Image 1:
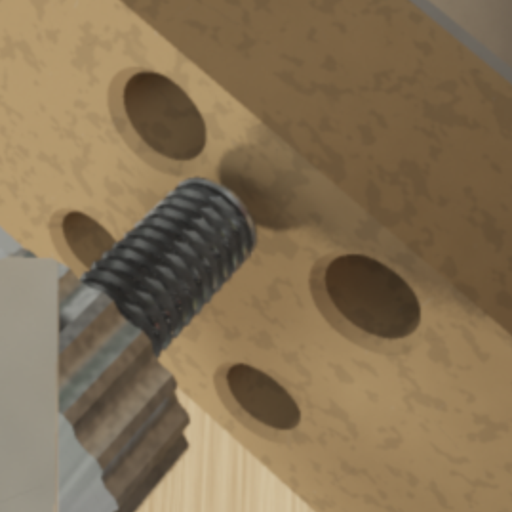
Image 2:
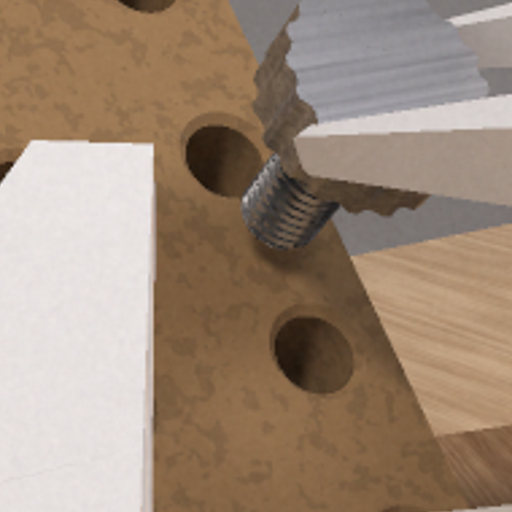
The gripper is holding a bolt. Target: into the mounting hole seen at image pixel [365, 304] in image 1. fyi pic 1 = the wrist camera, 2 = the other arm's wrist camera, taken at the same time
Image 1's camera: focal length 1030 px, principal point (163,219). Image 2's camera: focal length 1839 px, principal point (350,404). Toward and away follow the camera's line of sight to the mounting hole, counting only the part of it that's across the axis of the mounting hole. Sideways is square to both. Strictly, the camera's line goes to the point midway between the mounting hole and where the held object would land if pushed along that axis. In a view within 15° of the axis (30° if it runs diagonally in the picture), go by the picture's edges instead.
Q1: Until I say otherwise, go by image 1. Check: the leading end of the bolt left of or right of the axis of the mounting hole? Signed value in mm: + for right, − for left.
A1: -25.8
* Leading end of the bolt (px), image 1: (216,217)
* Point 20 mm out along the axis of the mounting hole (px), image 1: (299,391)
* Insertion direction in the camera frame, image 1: [0.59, -0.57, 0.57]
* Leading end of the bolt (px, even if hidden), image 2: (277,216)
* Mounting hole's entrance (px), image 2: (318,350)
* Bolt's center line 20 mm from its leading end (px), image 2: (320,162)
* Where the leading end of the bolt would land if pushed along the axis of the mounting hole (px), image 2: (264,233)
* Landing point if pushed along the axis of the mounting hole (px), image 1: (239,194)
